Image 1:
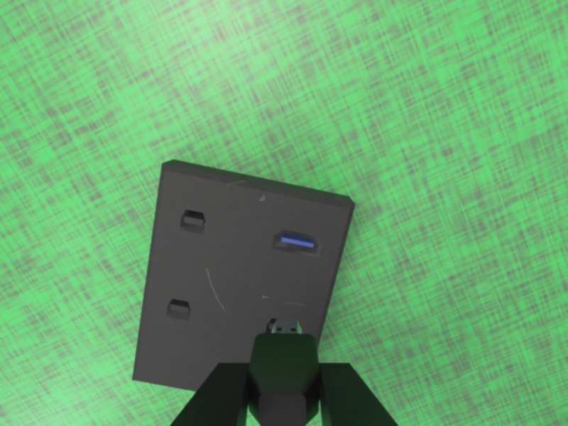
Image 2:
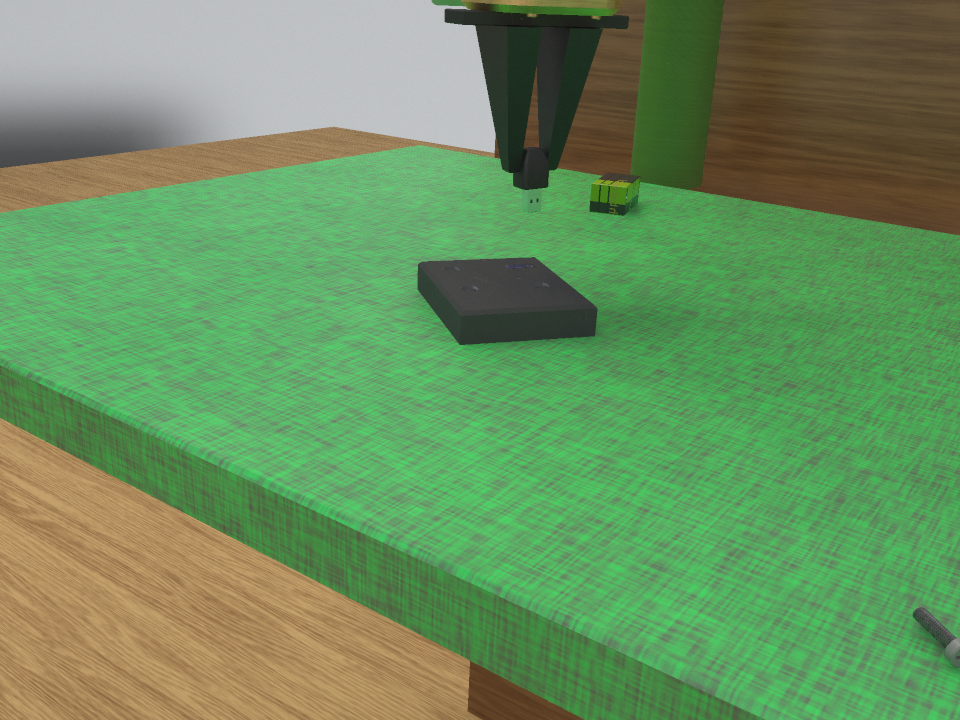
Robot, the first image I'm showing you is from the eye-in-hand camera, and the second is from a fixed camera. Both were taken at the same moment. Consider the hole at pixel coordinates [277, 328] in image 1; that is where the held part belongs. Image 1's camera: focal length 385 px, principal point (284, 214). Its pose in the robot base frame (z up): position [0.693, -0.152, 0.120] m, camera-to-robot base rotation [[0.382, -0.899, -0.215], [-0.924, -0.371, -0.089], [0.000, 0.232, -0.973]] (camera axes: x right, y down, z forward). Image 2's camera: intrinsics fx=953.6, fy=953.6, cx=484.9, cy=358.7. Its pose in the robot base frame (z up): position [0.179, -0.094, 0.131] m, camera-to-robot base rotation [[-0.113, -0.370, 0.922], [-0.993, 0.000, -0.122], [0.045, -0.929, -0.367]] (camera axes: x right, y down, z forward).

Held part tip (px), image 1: (286, 331)
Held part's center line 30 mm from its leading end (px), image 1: (282, 408)
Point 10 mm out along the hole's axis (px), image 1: (277, 344)
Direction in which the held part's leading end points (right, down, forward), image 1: [0.04, -0.20, 0.98]
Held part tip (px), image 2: (530, 210)
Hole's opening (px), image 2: (540, 284)
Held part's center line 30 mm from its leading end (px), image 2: (531, 150)
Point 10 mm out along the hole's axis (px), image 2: (541, 265)
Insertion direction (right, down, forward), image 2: [-0.05, 0.93, 0.37]
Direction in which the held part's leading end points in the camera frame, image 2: [0.00, 0.93, 0.36]
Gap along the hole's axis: 33 mm
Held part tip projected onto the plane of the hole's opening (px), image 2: (526, 274)
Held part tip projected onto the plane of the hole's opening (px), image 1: (286, 282)

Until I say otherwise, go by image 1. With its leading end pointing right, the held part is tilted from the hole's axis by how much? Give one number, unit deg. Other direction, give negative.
+2.1

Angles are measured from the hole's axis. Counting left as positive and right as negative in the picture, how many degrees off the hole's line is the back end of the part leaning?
2.1°

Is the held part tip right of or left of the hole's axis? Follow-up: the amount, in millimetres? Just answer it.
Right, 3 mm

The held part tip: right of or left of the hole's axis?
Right

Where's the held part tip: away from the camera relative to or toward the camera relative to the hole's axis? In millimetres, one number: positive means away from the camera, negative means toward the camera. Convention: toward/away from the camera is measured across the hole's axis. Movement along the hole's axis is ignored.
-18

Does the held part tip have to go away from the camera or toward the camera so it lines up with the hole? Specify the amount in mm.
Away, 18 mm

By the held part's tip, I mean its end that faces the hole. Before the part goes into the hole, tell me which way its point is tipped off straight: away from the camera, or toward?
Away

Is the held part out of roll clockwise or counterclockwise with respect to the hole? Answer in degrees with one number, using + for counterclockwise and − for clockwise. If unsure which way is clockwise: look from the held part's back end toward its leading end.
+12.0

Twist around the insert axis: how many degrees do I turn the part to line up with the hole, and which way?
12.0°, clockwise

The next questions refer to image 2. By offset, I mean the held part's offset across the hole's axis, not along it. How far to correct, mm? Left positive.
-7 mm

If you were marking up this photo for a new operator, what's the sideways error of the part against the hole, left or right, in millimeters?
Left, 7 mm

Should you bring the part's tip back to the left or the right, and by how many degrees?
The left, 2.7°

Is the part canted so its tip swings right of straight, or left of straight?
Right
